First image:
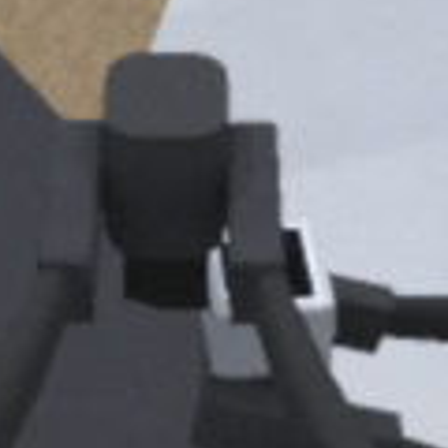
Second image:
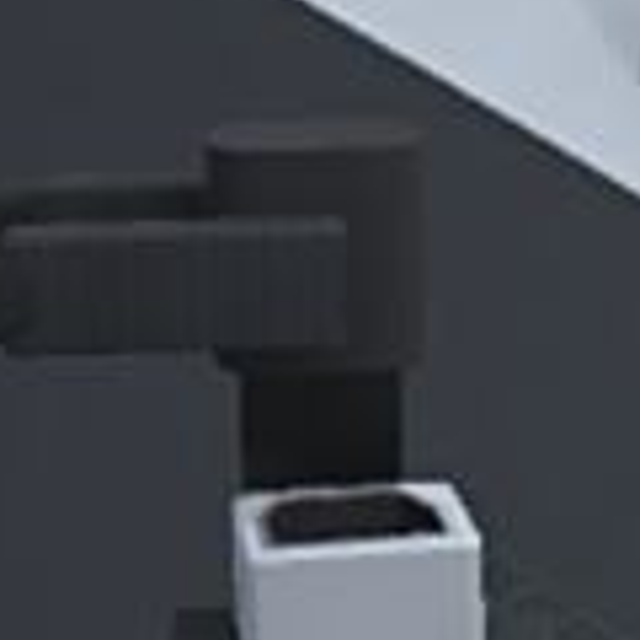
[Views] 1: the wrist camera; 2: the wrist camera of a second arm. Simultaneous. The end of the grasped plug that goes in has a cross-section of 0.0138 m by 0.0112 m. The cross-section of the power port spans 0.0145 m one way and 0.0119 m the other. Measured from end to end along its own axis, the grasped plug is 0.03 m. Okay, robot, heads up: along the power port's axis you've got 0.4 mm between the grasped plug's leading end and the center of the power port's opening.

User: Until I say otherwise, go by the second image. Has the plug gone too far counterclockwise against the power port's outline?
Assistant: No

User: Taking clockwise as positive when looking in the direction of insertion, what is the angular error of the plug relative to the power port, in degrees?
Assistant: 6.2°

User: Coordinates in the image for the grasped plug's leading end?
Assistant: (322, 468)

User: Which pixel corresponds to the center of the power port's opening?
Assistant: (352, 517)

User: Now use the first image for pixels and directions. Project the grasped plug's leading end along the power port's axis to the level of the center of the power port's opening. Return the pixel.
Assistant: (167, 277)

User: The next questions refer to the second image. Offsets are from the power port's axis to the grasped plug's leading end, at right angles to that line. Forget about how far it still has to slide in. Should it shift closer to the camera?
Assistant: Yes

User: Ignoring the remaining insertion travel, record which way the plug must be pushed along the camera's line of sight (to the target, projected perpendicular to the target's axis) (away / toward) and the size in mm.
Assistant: Toward, 13.2 mm

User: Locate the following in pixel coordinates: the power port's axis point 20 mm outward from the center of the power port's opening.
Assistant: (343, 280)

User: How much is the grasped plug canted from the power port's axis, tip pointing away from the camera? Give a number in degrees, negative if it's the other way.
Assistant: 1.2

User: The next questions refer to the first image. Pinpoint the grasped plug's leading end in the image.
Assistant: (167, 275)

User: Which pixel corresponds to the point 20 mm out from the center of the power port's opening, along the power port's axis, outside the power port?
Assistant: (267, 147)

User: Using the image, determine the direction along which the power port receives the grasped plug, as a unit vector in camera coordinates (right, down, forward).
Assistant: [-0.02, 0.79, 0.61]

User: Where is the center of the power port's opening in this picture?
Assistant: (264, 265)

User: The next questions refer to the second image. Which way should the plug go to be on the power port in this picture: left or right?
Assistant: right

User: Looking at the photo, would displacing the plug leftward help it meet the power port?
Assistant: No

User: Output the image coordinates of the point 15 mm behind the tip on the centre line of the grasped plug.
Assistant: (318, 302)

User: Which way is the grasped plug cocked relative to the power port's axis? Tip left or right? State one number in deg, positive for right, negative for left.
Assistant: -0.9

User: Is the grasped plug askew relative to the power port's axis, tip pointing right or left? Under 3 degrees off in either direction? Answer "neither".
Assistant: neither

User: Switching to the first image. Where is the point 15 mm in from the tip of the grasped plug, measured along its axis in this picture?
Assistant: (166, 187)

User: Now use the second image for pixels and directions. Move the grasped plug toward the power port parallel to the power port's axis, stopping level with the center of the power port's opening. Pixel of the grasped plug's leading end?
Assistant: (322, 471)
